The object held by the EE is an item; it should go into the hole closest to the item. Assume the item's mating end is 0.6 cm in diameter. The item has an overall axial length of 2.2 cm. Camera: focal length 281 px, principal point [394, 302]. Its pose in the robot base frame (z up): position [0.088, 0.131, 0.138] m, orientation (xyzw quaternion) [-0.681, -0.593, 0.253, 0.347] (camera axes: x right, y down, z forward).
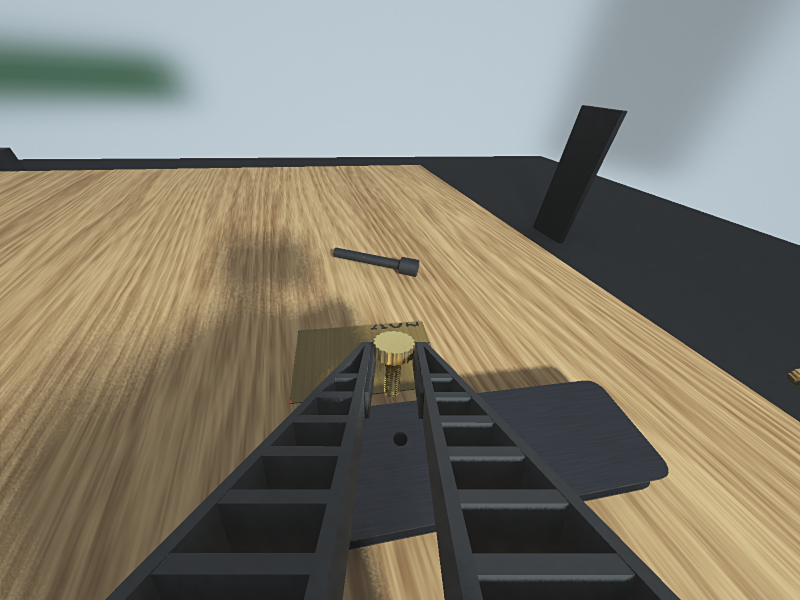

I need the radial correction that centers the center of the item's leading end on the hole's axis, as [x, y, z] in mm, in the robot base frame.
[4.3, 5.1, 0.0]
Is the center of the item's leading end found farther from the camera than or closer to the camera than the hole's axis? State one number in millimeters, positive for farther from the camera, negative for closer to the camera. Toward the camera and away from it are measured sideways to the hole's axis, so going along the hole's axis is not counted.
3
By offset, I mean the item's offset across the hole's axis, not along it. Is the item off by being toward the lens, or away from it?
Away from the lens, 3 mm.
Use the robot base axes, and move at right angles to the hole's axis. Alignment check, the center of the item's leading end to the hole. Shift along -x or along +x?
+x
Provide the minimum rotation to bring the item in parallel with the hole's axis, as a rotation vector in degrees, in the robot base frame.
[1, 15, 0]
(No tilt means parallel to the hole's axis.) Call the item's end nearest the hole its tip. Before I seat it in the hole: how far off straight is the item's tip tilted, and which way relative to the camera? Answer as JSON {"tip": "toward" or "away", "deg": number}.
{"tip": "toward", "deg": 14}
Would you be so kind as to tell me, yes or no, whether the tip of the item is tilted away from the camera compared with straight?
No
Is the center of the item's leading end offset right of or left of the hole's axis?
Left
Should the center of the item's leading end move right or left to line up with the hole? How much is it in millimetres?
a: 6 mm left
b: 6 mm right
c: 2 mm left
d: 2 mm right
b
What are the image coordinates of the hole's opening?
[400, 438]
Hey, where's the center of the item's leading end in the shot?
[391, 391]
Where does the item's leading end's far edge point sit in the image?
[392, 386]
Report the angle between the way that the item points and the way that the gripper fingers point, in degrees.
84
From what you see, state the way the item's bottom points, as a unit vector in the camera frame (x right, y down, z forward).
[-0.05, 0.91, 0.42]
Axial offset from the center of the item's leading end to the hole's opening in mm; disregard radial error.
31 mm
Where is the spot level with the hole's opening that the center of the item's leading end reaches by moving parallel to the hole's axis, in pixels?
[387, 430]
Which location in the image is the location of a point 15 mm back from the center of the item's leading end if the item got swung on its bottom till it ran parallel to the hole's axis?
[394, 367]
